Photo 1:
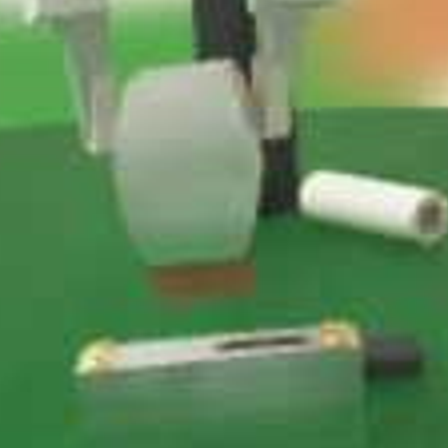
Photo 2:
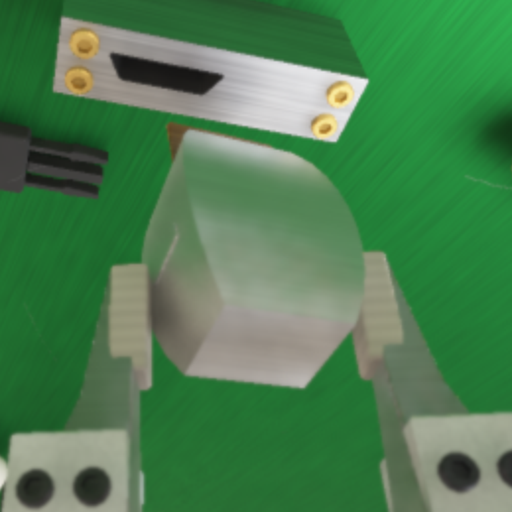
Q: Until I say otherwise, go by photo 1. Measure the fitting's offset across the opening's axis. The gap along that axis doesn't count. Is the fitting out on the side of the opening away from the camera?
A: Yes
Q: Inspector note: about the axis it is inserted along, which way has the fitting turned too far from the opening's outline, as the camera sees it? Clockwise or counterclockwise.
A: clockwise
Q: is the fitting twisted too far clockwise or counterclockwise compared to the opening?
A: clockwise
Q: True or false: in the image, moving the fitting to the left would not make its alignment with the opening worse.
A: False
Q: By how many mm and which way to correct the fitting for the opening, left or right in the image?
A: 13 mm right
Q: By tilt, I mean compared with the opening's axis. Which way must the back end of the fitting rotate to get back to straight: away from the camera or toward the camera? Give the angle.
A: Away from the camera, 3°
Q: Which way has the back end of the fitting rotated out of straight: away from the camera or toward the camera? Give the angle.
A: Toward the camera, 3°
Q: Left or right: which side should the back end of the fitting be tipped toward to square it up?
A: Right
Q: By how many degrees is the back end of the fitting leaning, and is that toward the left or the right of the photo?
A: 2°, toward the left.
